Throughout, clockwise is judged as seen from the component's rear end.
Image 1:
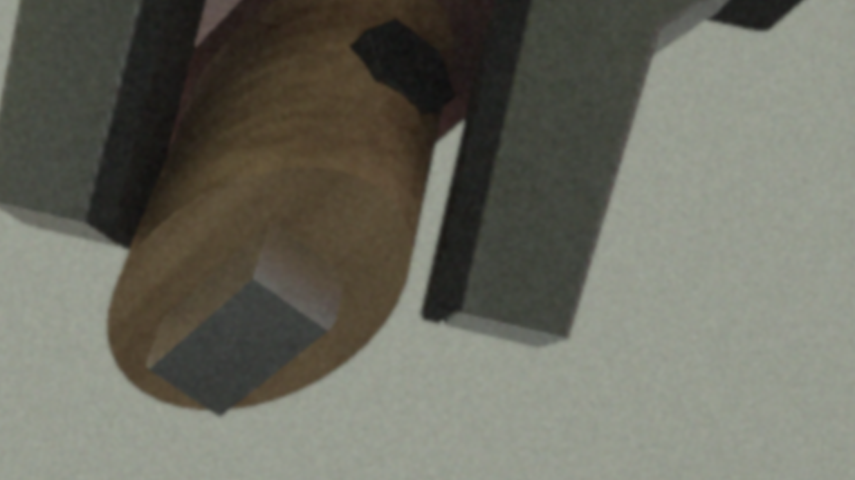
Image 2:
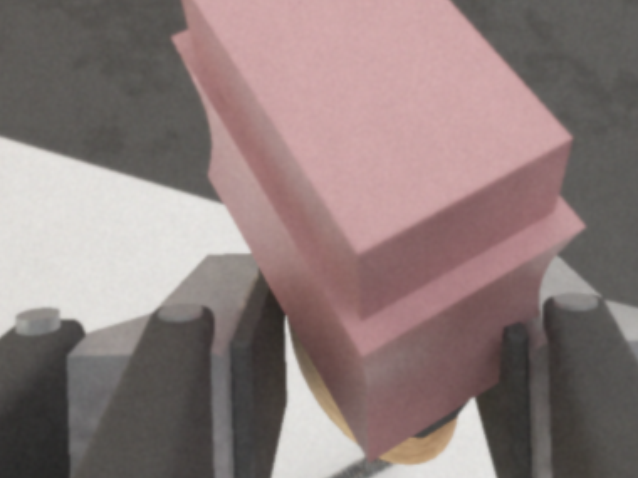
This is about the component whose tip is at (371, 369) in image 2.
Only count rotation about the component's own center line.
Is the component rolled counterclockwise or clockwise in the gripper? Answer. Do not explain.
counterclockwise
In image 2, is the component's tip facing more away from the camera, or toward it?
away
